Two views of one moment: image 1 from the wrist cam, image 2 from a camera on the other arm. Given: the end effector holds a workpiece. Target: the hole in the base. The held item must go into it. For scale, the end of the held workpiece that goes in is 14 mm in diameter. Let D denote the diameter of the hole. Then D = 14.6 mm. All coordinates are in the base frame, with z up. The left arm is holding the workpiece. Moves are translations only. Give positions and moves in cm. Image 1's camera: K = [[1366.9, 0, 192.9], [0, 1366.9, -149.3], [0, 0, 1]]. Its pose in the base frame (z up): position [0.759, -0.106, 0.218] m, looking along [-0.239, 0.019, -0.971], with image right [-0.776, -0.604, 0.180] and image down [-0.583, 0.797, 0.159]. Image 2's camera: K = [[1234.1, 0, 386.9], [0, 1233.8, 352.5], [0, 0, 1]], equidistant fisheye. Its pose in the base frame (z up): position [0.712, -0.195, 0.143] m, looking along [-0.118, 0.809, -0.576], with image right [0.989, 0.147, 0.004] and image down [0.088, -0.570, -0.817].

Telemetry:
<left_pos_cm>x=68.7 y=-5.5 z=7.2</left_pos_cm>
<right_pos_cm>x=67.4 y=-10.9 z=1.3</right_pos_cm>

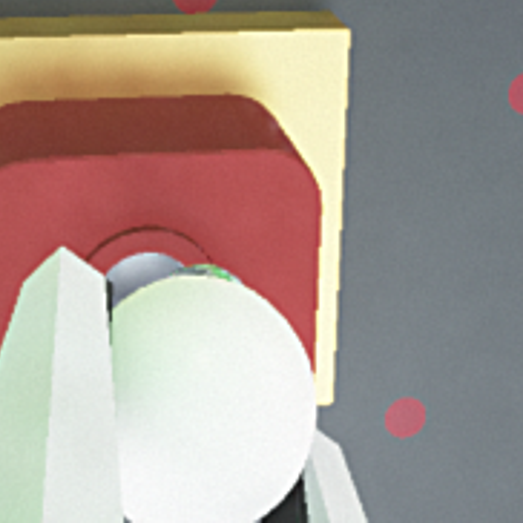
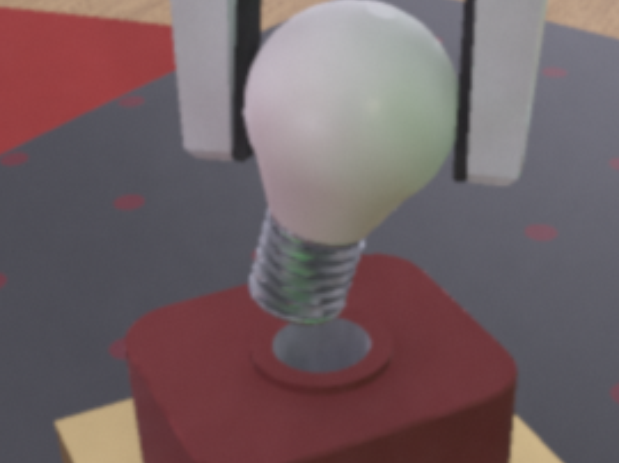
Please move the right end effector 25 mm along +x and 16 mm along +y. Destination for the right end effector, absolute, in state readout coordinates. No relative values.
x=69.9 y=-9.3 z=1.3
